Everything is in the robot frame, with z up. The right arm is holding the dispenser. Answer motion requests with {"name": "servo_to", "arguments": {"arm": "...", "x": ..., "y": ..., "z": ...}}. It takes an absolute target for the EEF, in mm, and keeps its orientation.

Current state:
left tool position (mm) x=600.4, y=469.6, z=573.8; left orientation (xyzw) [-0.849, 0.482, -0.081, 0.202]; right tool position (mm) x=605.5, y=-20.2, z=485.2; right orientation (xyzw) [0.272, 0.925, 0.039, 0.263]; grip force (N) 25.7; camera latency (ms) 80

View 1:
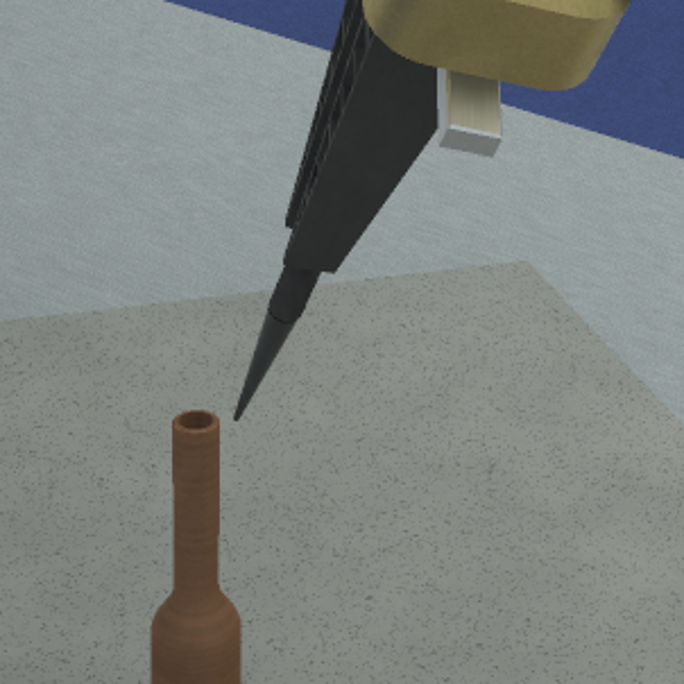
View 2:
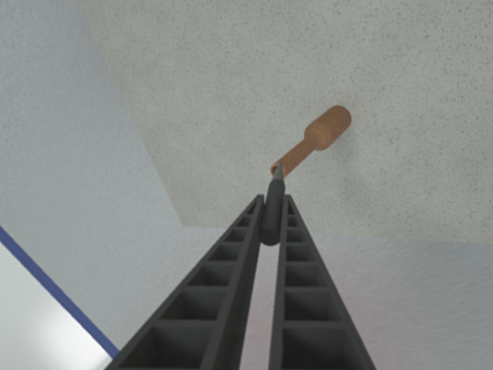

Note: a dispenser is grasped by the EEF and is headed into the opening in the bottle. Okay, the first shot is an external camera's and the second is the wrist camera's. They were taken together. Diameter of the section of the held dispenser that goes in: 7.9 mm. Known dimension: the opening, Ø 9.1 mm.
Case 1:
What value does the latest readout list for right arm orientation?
[0.272, 0.925, 0.039, 0.263]
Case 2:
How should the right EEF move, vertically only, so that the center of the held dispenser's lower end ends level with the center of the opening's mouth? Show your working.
Now at x=605.5, y=-20.2, z=485.2
Move by x=0.0, y=0.0, z=-3.1
x: 605.5 + 0.0 = 605.5
y: -20.2 + 0.0 = -20.2
z: 485.2 - 3.1 = 482.1
Answer: {"name": "servo_to", "arguments": {"arm": "right", "x": 605.5, "y": -20.2, "z": 482.1}}
